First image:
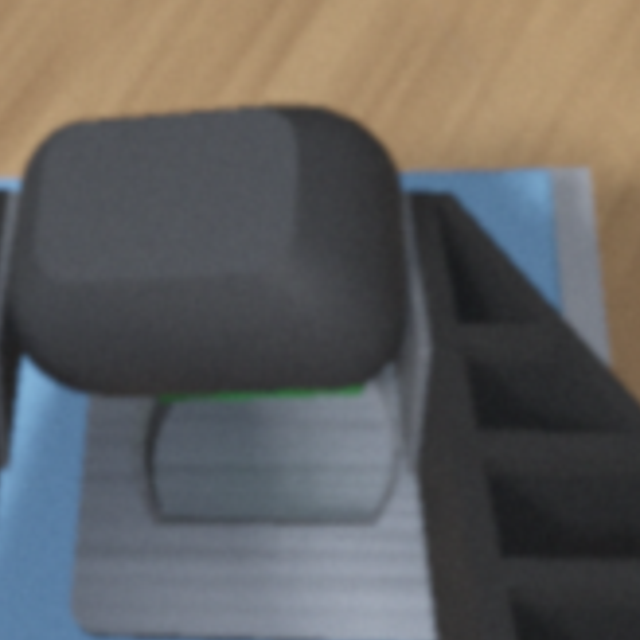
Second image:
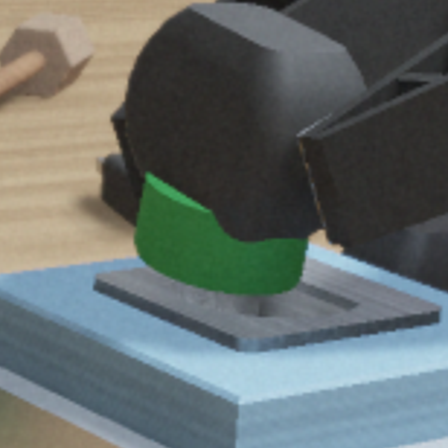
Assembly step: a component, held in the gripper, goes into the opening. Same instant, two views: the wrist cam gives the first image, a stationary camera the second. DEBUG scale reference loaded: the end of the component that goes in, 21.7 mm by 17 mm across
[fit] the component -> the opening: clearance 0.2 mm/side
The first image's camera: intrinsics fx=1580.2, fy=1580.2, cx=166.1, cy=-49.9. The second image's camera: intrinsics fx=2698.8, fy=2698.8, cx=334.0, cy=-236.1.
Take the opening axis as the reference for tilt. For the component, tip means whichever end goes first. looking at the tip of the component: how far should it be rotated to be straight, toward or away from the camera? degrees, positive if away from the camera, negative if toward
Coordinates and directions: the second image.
-4°

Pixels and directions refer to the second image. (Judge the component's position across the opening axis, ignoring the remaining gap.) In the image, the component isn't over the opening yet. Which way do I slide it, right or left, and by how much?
Right, 6 mm

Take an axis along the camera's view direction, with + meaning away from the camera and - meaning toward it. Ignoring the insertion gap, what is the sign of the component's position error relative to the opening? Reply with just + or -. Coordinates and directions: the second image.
-

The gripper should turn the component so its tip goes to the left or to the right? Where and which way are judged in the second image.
So the tip goes to the right.

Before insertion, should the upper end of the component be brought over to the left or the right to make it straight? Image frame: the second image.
left
